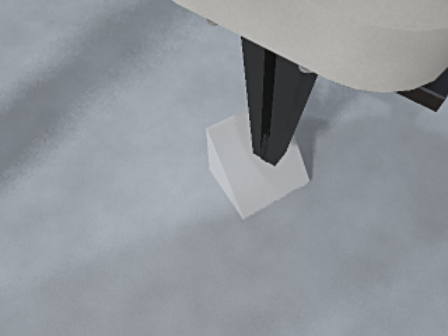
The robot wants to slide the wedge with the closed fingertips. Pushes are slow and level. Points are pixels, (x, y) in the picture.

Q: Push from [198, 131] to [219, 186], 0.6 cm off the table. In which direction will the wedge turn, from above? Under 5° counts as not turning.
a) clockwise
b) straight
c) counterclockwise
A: c
